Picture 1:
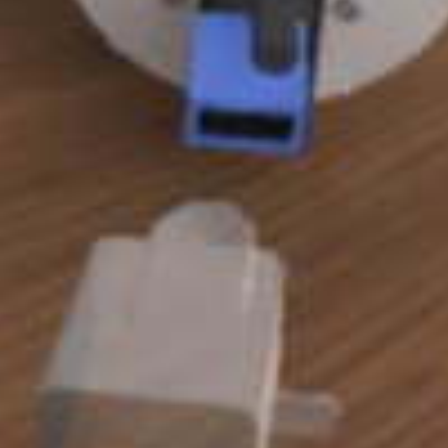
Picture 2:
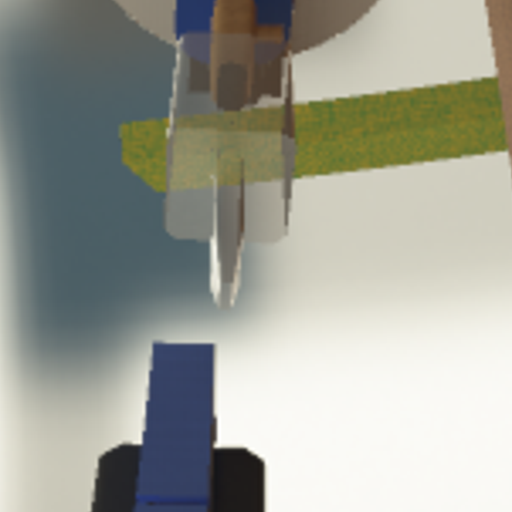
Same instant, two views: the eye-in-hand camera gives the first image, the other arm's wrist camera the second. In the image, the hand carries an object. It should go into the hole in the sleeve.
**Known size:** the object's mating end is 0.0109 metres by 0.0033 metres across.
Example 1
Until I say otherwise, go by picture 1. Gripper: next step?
Tilt the object's rear end 5° right, pivoting on its tip. Twist it 4° clockwise, as seen from its rear end. Move the object 3.2 mm right and 3.8 mm to the near side. Then guide it straight in.
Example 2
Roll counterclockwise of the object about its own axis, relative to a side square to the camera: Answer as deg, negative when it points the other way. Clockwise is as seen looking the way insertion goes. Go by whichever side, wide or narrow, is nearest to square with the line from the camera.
11
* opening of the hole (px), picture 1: (245, 125)
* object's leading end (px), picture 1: (212, 207)
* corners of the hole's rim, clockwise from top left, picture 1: (198, 107), (296, 115), (292, 143), (195, 135)
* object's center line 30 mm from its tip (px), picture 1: (169, 377)
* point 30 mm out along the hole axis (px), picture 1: (239, 274)
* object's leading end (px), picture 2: (225, 296)
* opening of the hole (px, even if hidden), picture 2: (185, 389)
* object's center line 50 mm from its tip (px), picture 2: (232, 60)
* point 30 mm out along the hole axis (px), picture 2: (197, 224)
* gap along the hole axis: 12.0 mm
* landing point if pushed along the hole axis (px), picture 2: (223, 369)
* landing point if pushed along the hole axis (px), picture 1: (216, 152)
